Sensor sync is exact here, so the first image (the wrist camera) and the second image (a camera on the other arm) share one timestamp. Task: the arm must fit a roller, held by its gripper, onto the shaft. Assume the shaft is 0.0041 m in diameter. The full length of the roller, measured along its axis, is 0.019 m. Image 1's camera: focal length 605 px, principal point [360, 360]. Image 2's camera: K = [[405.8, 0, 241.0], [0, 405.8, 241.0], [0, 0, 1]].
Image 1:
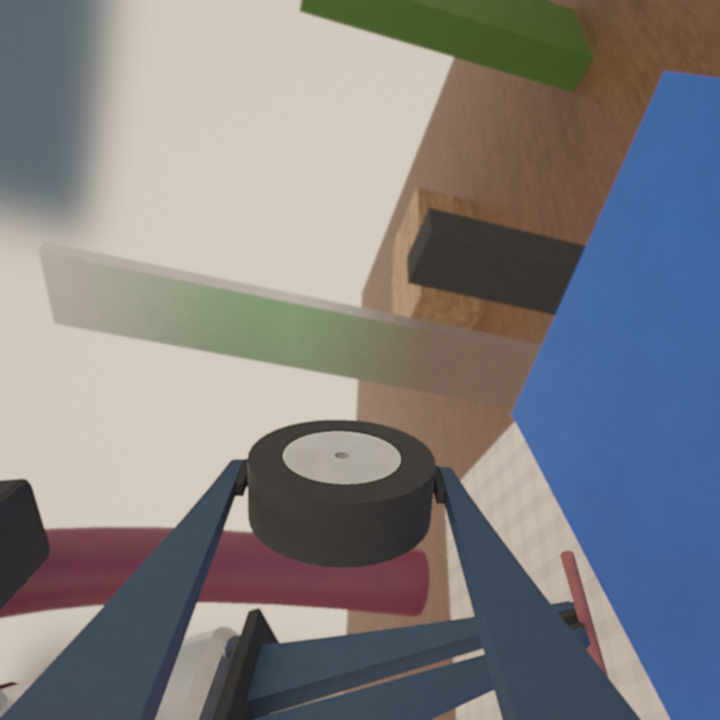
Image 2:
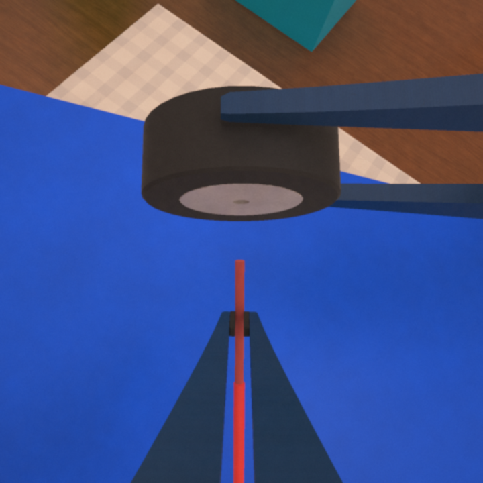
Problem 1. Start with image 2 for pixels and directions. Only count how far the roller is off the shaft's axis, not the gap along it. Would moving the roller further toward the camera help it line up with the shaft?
No

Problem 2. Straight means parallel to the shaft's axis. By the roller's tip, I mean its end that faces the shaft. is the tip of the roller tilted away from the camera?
no
